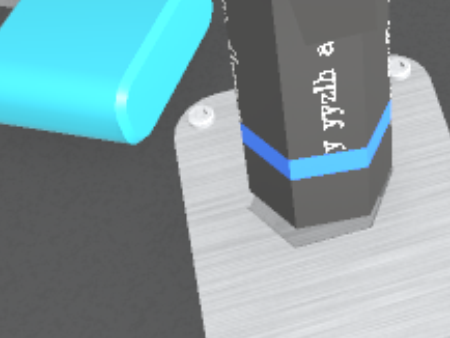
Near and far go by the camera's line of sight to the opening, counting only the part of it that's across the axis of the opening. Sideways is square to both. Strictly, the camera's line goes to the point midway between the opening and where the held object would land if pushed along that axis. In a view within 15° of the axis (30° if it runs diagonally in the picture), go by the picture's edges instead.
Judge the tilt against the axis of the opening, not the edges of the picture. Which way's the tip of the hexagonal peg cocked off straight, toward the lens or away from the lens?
Toward
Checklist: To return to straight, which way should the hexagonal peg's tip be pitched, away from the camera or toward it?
The tip should be pitched 6° away from the camera.
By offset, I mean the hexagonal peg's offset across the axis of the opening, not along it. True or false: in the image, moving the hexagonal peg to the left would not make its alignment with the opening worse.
True
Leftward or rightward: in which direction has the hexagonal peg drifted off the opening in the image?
Rightward
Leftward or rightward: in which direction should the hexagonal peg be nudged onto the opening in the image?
Leftward
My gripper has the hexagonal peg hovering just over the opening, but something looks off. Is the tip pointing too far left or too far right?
Too far left.
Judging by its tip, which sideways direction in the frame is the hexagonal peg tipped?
Left
